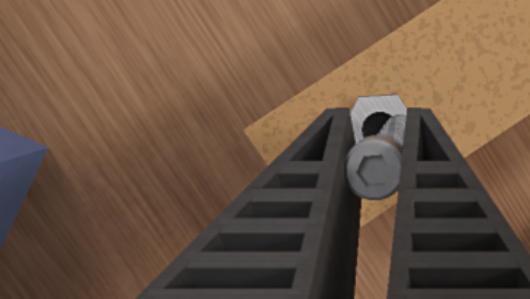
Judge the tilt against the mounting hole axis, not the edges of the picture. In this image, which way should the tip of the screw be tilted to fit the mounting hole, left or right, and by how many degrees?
Left, 6 degrees

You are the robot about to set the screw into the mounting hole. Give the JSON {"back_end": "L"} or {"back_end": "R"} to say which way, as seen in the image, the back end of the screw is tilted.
{"back_end": "L"}

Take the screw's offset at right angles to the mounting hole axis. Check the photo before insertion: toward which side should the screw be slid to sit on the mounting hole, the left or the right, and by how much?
The left, 4 mm

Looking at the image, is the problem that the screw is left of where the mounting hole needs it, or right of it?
It's right of it.

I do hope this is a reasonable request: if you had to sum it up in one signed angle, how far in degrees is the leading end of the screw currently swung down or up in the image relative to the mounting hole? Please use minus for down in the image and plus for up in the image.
+2°
